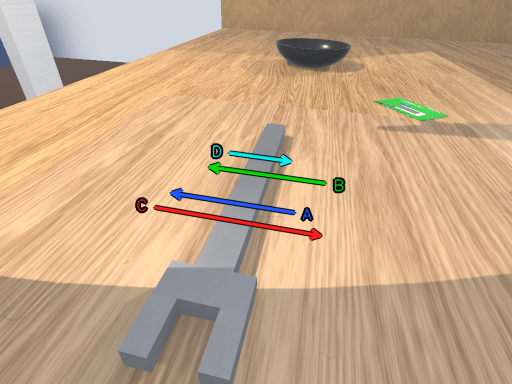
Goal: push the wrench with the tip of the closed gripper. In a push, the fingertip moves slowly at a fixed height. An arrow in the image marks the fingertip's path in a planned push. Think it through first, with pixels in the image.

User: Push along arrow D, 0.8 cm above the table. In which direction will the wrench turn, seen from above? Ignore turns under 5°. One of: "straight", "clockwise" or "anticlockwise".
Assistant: Center of mass: (245, 202)
Path: (230, 153) to (289, 161)
Looking along the push, its line passes 6.8 cm left of the center of mass.
Pushing on the left turns it clockwise.
Answer: clockwise
